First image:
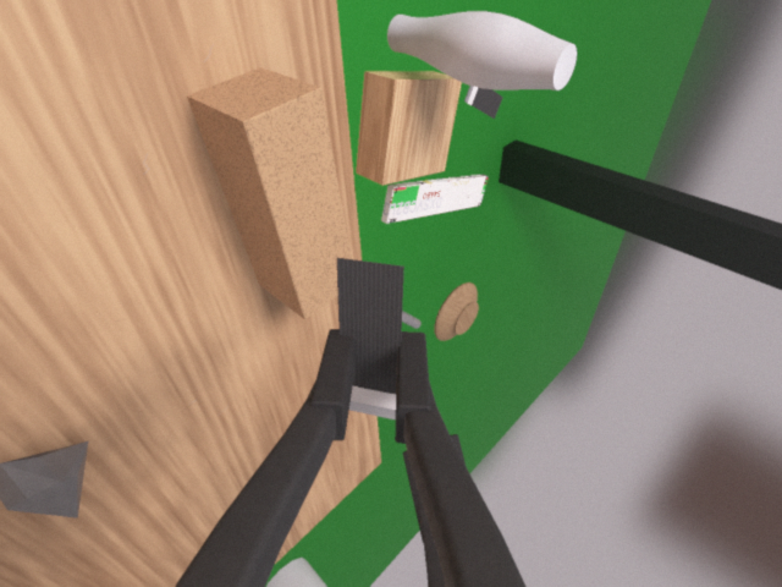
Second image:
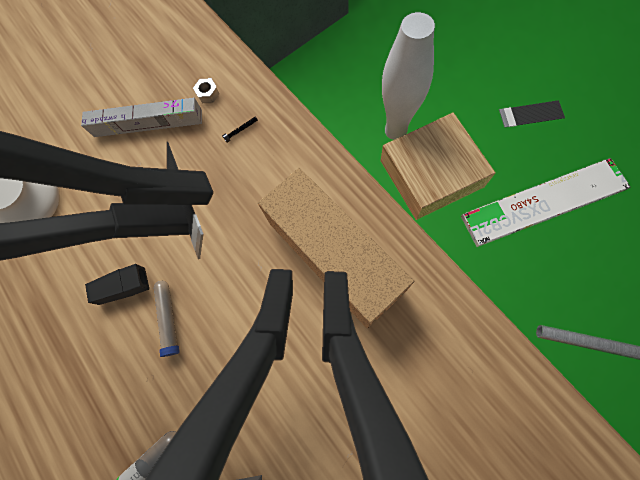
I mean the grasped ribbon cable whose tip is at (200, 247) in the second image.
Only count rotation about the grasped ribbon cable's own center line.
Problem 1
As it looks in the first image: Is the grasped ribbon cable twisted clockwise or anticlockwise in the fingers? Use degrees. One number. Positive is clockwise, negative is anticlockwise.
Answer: +13.5
